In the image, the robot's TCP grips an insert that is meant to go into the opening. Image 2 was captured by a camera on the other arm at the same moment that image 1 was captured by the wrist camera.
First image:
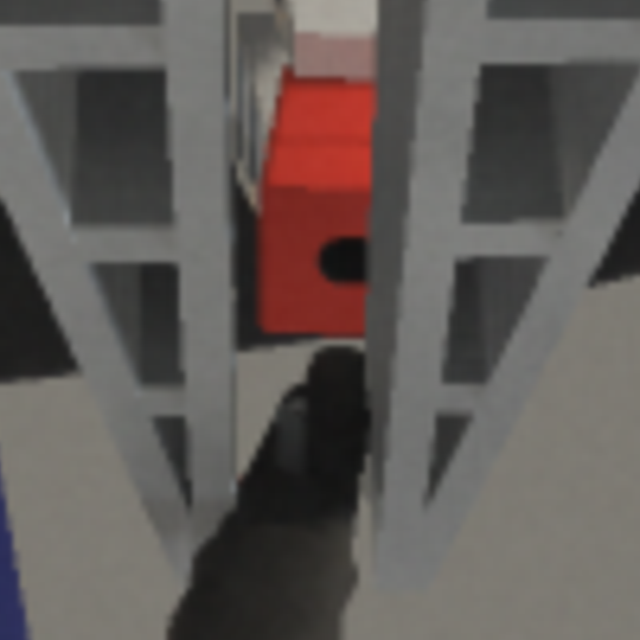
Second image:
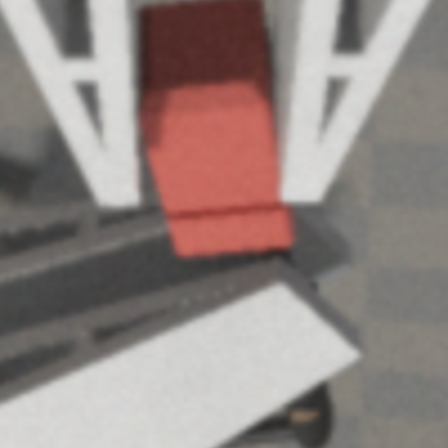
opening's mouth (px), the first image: (351, 261)
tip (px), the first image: (340, 364)
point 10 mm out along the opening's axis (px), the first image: (344, 328)
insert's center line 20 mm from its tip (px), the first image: (288, 528)
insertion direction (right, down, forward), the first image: [0.09, -0.45, 0.89]
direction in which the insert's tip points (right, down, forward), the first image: [0.19, -0.45, 0.87]
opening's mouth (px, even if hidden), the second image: (233, 197)
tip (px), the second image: (272, 245)
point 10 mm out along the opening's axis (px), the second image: (245, 251)
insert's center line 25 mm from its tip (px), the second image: (294, 340)
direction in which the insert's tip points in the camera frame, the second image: [-0.16, -0.51, -0.85]
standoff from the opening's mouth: 10 mm
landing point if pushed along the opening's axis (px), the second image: (261, 193)
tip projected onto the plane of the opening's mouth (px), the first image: (347, 298)
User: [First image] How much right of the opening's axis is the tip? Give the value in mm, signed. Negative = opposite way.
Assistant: 0
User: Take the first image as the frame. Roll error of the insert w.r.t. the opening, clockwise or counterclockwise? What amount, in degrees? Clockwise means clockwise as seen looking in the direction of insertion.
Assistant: 2° counterclockwise
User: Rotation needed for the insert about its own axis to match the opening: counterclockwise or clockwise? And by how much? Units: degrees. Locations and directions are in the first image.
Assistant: 2° clockwise
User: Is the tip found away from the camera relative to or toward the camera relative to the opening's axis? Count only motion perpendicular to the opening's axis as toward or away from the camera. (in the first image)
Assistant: away
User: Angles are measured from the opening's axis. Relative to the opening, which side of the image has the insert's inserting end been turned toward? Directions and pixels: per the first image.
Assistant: Right
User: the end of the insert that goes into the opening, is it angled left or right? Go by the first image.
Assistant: right
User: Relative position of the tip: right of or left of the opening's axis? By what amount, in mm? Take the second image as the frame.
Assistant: 3 mm right
